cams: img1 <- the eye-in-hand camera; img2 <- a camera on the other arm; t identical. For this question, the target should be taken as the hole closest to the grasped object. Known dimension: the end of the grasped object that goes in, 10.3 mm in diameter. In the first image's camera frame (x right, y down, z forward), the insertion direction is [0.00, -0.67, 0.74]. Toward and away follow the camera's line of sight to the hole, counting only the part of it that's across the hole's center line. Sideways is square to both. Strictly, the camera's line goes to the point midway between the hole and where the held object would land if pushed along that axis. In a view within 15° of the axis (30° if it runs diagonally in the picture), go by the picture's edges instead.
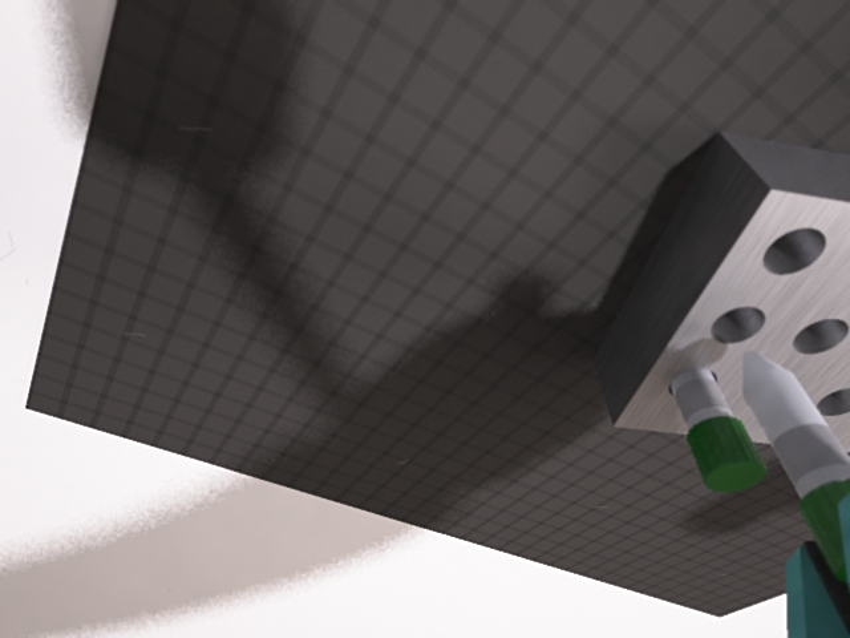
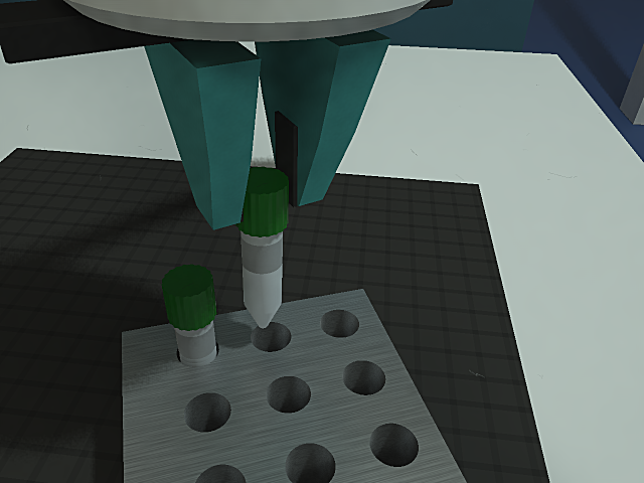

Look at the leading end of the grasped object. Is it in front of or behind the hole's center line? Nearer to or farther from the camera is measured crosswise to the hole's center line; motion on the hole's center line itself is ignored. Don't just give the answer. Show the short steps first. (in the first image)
The first image: tip at [749, 354], hole at [737, 325]
The second image: tip at [263, 325], hole at [270, 336]
Let g be the gap along the axis, d the offset away from the first image's camera, and s the offset to the right in the first image
s ≈ -1.0 mm
In the first image it looks 6.7 mm out along the axis: 0.78 g + 0.63 d = 6.7
In the second image it looks 3.3 mm out along the axis: 0.69 g - 0.63 d - 0.36 s = 3.3
Solving: g = 6.6 mm, d = 2.5 mm
Answer: Behind
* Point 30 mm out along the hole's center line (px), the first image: [803, 435]
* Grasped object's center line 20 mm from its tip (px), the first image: [793, 427]
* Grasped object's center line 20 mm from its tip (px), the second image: [262, 270]
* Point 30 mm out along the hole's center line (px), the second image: [268, 256]
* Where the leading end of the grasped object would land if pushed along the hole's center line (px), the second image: [263, 341]
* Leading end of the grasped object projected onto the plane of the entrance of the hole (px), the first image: [736, 333]
